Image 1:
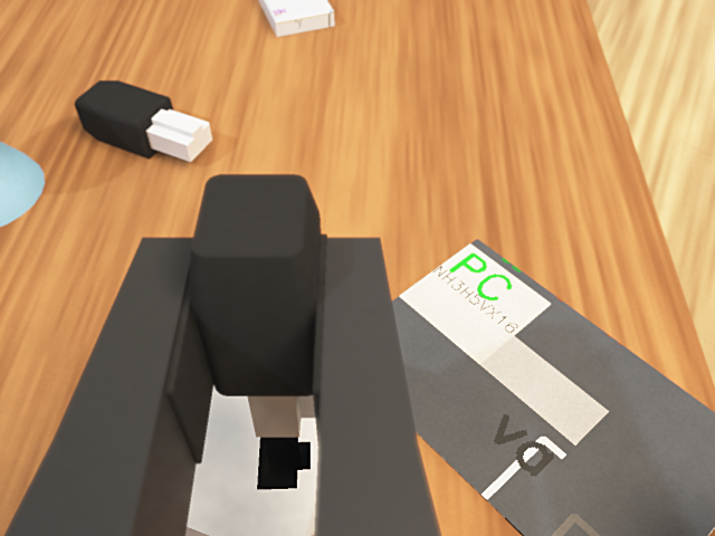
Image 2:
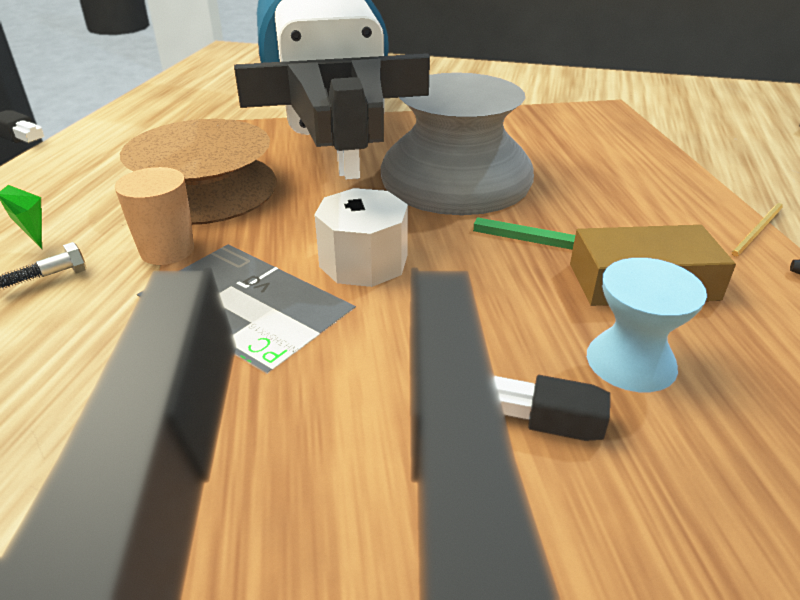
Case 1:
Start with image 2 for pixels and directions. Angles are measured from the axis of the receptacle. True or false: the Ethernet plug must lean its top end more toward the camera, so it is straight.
False

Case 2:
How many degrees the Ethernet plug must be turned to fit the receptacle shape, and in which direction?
1.9° counterclockwise

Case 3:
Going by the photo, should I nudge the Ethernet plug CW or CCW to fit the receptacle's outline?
Nudge it 1.9° CCW.

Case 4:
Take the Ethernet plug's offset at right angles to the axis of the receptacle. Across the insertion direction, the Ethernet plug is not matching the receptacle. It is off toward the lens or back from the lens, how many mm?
Toward the lens, 1 mm.

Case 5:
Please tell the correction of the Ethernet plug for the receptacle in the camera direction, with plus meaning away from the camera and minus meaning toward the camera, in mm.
+1 mm

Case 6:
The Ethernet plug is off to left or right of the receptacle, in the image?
Left
